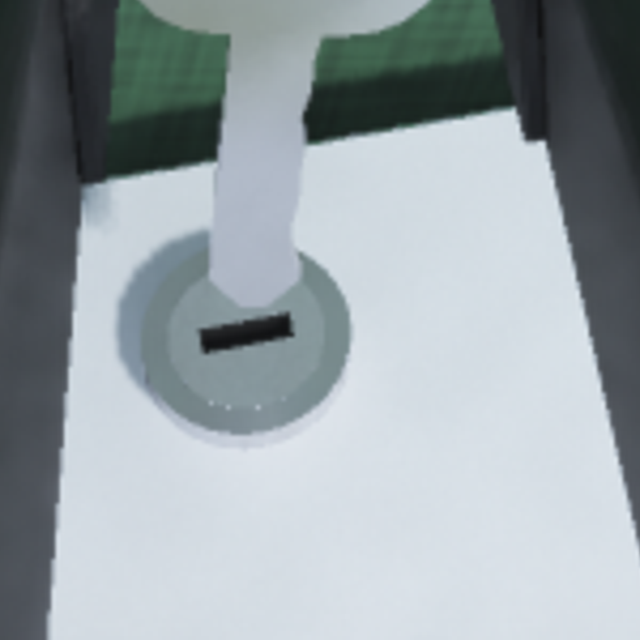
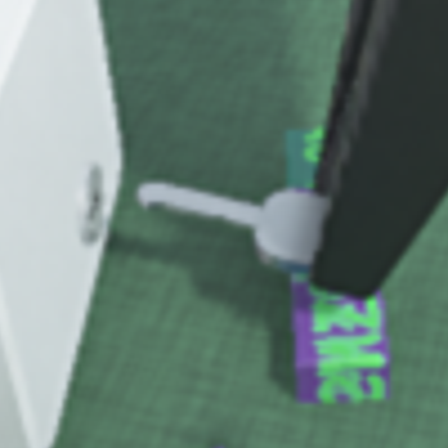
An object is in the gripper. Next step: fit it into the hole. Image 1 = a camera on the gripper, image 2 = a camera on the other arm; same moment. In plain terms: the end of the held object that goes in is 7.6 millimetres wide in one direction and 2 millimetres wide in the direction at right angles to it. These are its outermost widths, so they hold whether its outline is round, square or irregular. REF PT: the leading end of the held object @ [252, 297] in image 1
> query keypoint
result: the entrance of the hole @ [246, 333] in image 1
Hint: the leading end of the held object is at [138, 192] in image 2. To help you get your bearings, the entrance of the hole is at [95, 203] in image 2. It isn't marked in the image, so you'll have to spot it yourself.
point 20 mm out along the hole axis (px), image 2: [183, 204]
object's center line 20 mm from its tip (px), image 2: [225, 213]
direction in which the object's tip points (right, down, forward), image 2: [-0.97, -0.23, 0.09]
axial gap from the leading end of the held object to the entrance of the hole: 10.3 mm
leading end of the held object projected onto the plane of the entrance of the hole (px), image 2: [92, 192]
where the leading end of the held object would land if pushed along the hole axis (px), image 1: [256, 370]
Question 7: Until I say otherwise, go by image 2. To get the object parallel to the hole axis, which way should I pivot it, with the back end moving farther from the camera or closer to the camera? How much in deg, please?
1° closer
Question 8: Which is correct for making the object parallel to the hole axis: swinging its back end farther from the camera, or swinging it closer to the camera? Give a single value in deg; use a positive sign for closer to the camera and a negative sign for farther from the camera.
+1
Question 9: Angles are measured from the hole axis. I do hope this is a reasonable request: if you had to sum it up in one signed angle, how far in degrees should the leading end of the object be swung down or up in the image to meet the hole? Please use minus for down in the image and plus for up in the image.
-13°
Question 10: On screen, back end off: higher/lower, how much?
Lower, 13°
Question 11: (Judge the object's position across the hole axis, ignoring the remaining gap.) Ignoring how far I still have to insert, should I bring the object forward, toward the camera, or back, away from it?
I should bring it back.
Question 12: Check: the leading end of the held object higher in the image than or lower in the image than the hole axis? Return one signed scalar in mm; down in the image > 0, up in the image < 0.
-2.5
